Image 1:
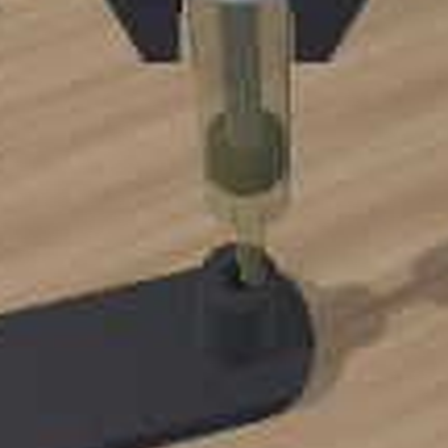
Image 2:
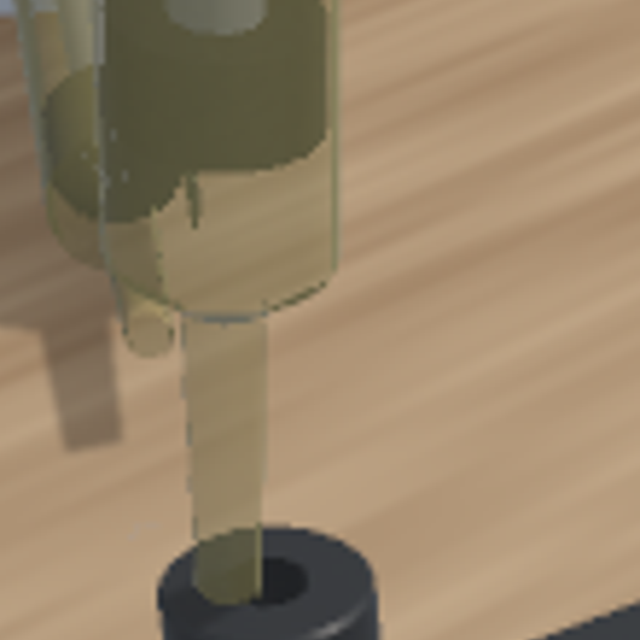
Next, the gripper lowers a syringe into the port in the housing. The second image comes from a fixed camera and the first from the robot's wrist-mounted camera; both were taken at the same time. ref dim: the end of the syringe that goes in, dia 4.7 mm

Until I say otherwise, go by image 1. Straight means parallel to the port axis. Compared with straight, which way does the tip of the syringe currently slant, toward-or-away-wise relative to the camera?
Toward the camera
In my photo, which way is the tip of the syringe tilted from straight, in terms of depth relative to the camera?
Toward the camera
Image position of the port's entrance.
[238, 275]
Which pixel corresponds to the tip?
[252, 274]
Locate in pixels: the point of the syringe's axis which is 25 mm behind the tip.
[247, 183]
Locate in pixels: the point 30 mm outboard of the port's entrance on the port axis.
[245, 175]
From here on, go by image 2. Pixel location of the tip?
[228, 584]
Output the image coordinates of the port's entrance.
[266, 581]
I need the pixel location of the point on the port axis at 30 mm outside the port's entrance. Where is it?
[212, 96]
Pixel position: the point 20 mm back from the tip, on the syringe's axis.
[222, 281]
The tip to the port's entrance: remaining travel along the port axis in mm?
0.3 mm
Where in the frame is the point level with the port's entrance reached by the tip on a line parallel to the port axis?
[229, 589]
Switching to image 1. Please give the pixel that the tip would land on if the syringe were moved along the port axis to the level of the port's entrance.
[252, 275]
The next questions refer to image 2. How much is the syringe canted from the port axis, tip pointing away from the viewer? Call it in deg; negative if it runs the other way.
3
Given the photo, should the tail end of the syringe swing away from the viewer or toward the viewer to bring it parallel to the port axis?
away
